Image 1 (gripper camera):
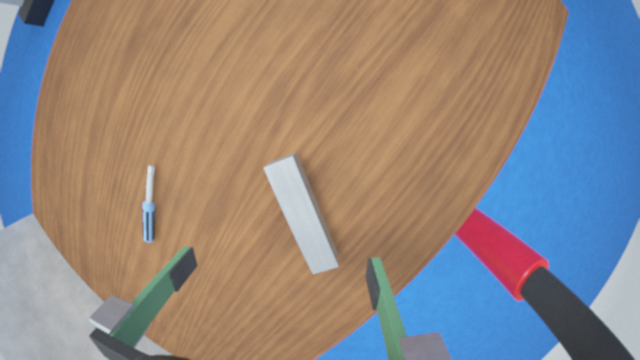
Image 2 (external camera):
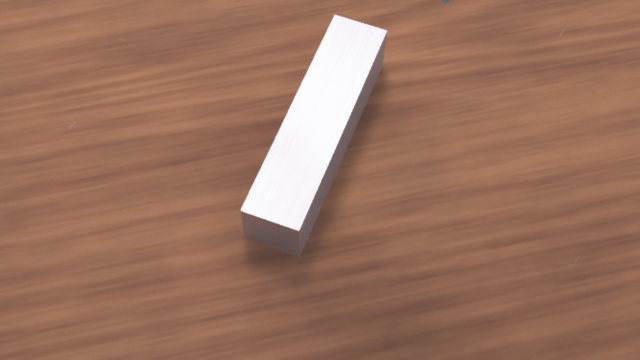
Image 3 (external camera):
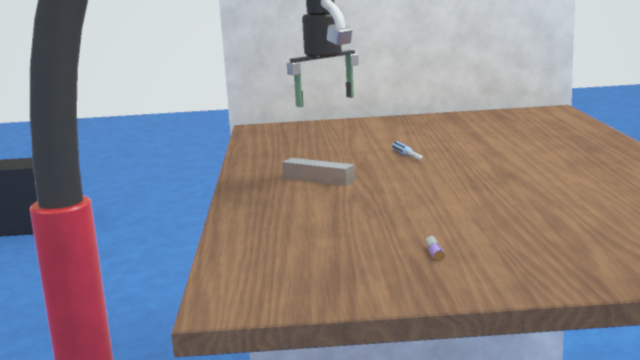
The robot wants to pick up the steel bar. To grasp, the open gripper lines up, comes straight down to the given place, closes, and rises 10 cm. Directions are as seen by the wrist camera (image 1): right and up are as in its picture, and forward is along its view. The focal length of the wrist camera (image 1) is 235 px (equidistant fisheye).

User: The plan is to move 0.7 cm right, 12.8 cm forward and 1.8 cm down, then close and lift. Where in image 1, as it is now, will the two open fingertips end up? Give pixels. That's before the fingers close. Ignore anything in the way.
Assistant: (261, 237) and (349, 240)

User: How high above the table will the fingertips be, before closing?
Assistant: 1.6 cm

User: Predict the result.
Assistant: It swings in the fingers, since they grip too far from its center of mass.

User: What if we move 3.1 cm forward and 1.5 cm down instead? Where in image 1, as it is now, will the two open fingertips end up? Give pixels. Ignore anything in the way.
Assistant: (218, 263) and (356, 272)

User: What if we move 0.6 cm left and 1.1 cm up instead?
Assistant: (184, 236) and (354, 247)

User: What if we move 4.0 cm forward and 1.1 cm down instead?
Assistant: (223, 254) and (354, 262)

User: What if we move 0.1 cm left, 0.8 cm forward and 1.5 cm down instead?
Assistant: (203, 276) and (360, 287)
